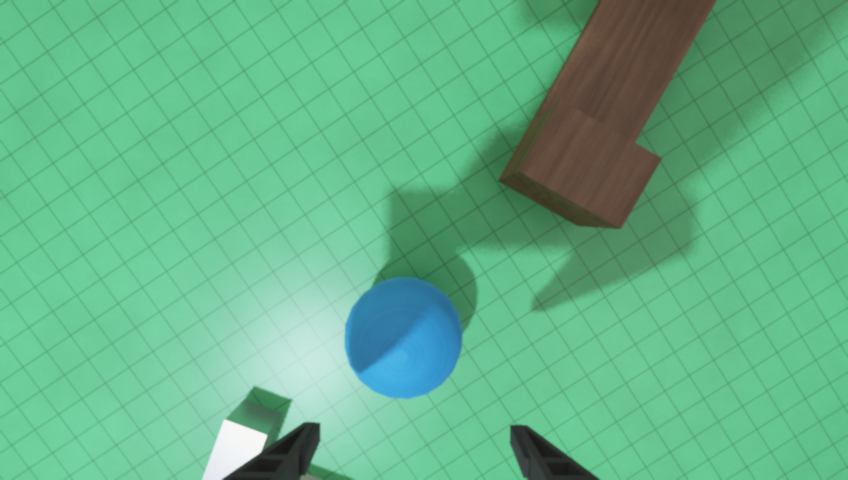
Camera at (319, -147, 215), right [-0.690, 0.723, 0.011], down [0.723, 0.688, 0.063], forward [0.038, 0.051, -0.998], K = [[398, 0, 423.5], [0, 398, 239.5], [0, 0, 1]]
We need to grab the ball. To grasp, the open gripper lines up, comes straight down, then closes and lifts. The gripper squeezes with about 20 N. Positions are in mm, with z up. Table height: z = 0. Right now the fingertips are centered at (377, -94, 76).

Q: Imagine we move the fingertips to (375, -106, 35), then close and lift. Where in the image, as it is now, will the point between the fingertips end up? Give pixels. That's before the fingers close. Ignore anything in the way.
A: (400, 363)

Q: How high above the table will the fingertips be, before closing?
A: 35 mm

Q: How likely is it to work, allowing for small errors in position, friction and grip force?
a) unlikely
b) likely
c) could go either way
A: b

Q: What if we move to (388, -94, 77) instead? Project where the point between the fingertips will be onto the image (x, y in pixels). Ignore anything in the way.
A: (392, 456)

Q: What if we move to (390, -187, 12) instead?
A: (267, 261)
